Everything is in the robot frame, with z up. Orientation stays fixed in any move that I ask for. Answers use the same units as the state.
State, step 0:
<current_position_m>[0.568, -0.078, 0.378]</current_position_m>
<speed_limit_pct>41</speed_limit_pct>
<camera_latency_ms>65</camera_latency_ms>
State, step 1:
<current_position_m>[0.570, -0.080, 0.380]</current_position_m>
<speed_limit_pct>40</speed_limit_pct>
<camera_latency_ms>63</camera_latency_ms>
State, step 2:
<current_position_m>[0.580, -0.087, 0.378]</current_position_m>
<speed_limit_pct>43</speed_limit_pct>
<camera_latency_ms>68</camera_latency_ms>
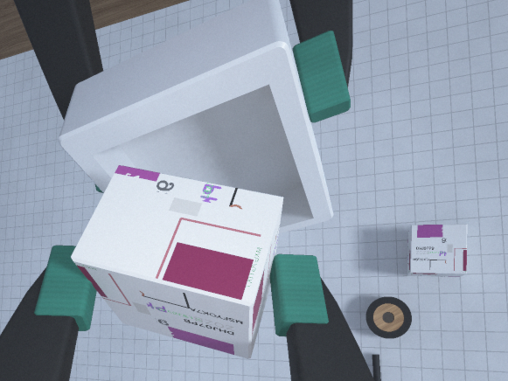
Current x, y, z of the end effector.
[0.580, -0.087, 0.378]
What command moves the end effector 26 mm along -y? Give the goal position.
[0.580, -0.113, 0.378]
